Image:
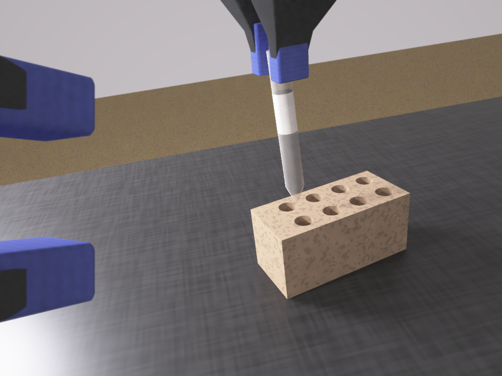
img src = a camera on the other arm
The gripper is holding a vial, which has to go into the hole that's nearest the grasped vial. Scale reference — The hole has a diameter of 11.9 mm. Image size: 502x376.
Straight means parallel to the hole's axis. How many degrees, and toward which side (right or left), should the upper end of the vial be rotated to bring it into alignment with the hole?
3° to the right

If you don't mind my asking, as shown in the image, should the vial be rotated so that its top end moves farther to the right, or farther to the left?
Its top end should move 3° farther to the right.

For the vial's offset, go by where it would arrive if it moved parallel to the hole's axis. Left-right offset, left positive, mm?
3 mm

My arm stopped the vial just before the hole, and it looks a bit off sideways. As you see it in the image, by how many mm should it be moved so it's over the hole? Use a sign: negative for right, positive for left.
-3 mm
